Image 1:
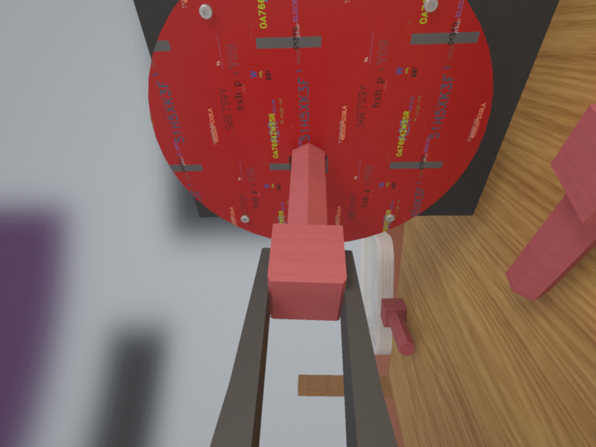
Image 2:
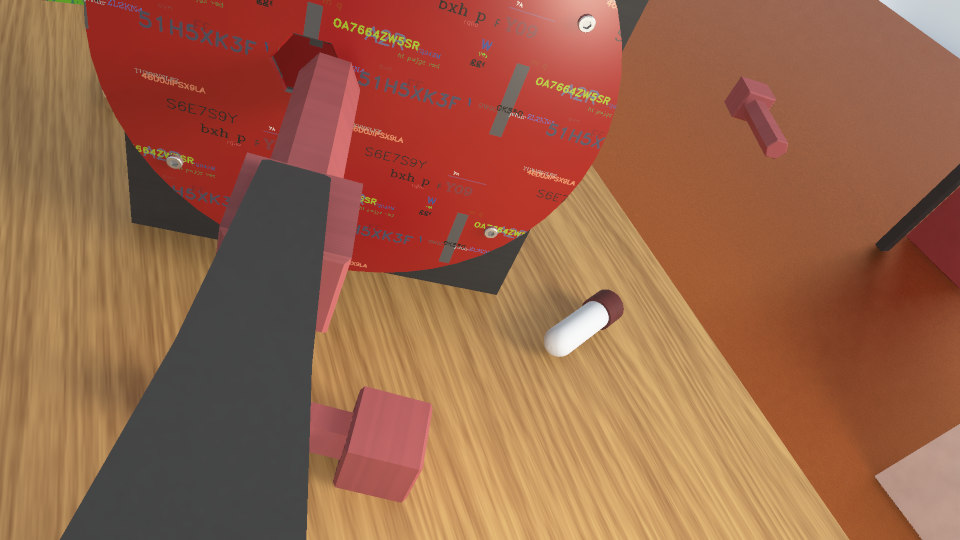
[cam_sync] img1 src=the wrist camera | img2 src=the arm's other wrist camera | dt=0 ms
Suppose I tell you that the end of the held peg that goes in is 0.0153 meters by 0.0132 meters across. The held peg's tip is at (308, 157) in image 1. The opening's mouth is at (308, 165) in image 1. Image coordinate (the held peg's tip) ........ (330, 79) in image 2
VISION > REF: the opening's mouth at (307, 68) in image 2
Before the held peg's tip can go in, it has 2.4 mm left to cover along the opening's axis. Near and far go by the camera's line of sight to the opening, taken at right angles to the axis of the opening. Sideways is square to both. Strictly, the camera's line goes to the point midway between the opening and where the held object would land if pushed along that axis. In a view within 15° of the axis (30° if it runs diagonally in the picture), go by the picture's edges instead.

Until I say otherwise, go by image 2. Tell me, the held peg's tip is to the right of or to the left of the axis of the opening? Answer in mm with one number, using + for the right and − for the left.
6
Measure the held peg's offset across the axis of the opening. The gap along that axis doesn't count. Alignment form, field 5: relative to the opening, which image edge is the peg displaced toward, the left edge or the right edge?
Right edge
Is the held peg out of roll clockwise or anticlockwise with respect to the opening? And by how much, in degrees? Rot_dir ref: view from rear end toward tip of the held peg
clockwise, 3 deg
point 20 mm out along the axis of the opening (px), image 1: (308, 196)
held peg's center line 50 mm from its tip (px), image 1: (306, 248)
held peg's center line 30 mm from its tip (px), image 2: (312, 150)
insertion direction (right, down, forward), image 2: [-0.03, -0.72, 0.69]
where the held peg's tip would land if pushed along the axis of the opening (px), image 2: (331, 74)
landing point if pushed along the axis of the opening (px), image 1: (308, 154)
